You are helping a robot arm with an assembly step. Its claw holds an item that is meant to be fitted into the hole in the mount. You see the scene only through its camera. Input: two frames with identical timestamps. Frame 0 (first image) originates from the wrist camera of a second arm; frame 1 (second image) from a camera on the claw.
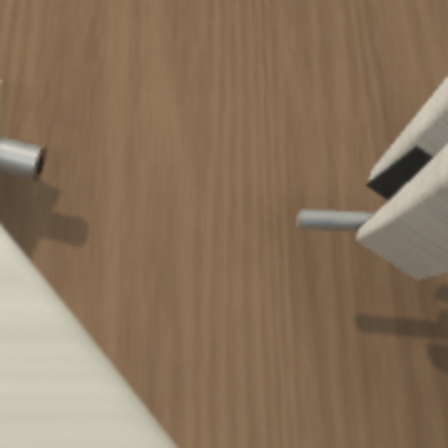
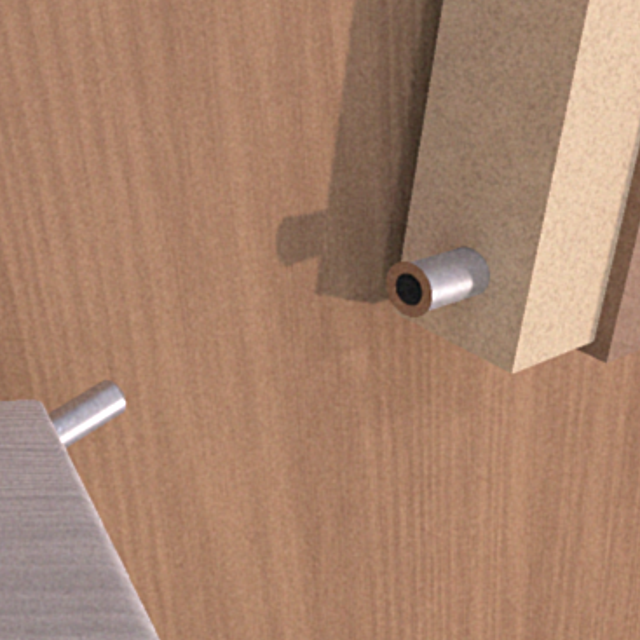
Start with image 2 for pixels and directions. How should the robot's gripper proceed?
Tilt the item's rear end 12 degrees up in the image and 7 degrees toward the camera, pivoting on its tip. Move the item 1.5 mm up in the image and 5.9 mm away from the camera. Then guide it straight in.
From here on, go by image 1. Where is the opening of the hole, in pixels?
(40, 164)
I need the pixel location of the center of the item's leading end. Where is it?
(298, 219)
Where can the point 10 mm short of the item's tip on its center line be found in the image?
(350, 221)
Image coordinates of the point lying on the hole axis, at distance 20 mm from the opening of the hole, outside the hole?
(131, 187)
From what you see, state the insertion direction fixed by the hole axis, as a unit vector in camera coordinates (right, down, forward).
[-0.93, -0.22, 0.28]
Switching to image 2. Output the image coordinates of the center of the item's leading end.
(117, 393)
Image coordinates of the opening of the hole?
(408, 289)
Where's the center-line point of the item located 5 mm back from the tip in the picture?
(81, 416)
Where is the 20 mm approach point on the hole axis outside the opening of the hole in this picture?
(306, 321)
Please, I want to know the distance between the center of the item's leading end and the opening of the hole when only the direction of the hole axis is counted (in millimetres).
54.5
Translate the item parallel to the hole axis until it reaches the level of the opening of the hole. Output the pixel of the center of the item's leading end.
(445, 289)
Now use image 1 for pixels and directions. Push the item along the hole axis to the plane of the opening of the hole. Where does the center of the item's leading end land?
(36, 153)
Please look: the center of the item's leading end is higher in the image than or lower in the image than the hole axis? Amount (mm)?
1.9 mm higher
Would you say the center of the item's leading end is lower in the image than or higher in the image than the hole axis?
Higher
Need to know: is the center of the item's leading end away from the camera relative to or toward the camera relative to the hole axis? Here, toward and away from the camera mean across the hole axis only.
Toward
